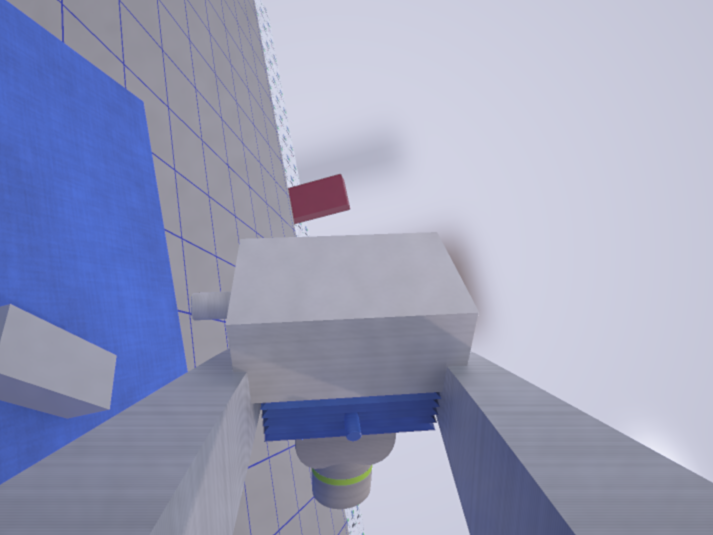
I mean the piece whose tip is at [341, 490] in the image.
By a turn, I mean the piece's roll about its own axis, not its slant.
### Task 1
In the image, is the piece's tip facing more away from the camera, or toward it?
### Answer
away
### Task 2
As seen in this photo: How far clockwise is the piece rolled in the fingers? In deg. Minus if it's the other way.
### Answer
-4.9
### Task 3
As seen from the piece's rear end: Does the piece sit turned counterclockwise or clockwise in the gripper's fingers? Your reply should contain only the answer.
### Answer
counterclockwise
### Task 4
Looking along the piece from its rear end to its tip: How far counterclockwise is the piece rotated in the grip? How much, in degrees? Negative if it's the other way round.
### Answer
4.9
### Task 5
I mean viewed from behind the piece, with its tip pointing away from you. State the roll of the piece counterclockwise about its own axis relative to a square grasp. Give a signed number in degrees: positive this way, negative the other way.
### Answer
4.9
